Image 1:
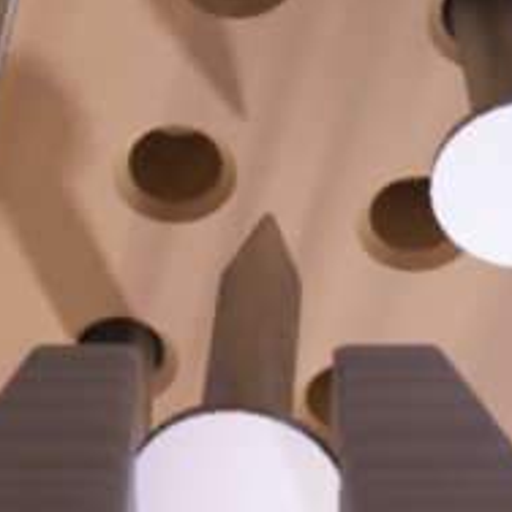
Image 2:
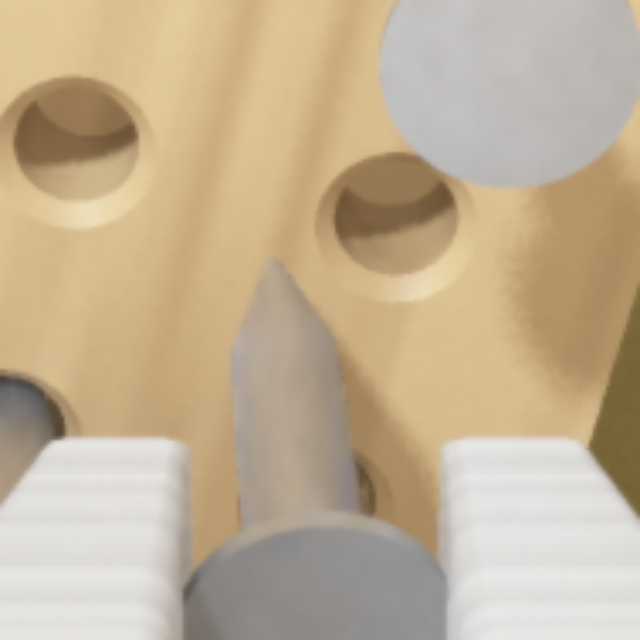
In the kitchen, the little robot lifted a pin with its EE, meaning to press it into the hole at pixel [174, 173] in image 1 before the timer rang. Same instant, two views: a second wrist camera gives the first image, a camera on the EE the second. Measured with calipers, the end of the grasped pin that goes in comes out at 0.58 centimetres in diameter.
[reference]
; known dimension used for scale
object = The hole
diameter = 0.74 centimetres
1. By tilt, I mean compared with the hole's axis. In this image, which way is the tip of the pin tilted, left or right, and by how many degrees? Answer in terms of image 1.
Right, 5 degrees

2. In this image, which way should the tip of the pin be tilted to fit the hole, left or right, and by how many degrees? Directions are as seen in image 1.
Left, 5 degrees

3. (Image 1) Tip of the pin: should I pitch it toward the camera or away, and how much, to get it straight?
Toward, 5°

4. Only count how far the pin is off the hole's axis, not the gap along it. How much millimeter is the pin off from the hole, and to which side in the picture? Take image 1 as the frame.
7.1 mm to the right
